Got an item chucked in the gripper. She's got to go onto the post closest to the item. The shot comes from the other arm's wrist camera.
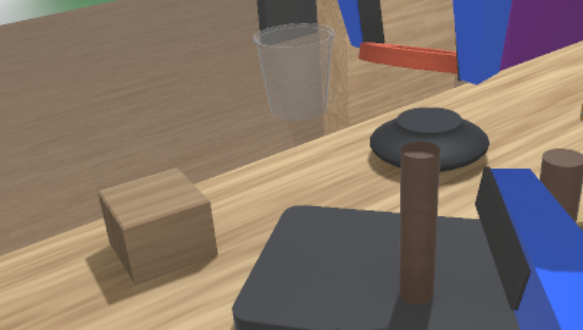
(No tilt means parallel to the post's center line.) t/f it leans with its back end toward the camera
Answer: false
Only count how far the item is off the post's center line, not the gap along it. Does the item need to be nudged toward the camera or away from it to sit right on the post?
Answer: Toward it
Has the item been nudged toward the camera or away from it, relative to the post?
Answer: Away from it
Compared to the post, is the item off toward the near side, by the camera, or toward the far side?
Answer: Toward the far side, 2 mm.
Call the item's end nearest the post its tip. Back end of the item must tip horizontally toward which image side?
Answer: Left
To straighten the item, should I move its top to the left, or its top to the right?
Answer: Top to the left
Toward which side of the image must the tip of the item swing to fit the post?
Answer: Right
